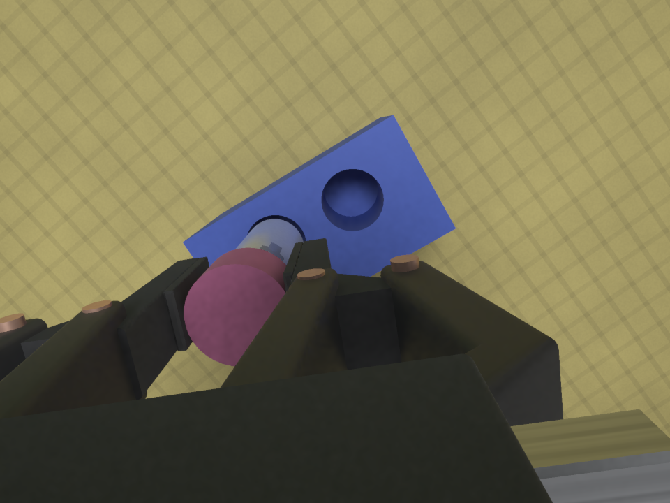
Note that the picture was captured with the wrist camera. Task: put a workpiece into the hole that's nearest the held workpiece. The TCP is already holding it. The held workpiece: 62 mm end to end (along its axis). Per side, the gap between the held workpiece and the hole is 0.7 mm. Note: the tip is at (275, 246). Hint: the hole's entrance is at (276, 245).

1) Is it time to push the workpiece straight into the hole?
Yes. It's lined up and straight, so slide it straight in.

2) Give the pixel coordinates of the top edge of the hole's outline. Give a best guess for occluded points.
(275, 215)

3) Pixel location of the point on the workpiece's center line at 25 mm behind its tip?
(264, 267)

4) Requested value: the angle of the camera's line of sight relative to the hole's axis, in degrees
15

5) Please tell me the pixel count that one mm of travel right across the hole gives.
3.1

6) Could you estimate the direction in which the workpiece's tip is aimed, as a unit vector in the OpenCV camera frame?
[0.01, -0.23, 0.97]

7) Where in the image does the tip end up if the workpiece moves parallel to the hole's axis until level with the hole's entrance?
(276, 245)

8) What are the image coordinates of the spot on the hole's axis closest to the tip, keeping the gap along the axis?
(275, 246)

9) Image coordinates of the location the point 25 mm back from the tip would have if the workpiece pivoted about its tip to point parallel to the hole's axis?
(264, 267)
